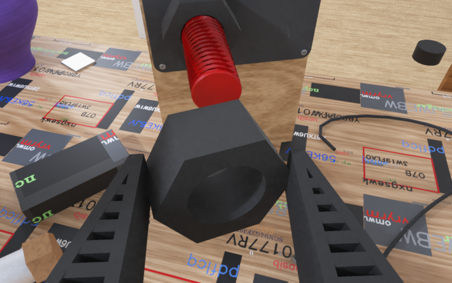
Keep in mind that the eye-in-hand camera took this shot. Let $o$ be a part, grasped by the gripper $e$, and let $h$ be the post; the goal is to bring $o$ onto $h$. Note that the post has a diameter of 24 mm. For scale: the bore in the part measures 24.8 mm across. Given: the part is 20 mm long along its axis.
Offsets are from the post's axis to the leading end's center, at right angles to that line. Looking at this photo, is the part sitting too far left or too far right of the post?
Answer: It's sitting too far left.
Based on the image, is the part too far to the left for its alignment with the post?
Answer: Yes
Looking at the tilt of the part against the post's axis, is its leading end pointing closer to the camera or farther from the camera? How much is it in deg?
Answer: 2.9° farther
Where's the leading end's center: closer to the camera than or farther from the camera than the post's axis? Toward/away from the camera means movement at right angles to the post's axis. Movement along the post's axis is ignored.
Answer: Closer
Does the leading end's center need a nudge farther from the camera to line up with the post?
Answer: Yes
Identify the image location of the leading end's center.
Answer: (207, 152)
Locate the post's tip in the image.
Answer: (217, 93)
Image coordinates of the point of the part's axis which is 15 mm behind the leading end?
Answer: (221, 183)
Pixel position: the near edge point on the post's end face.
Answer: (213, 73)
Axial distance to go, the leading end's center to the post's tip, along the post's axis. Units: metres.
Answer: 0.0432 m
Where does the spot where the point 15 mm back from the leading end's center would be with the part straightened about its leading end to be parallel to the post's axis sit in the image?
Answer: (214, 187)
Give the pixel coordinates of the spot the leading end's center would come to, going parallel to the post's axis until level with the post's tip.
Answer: (194, 78)
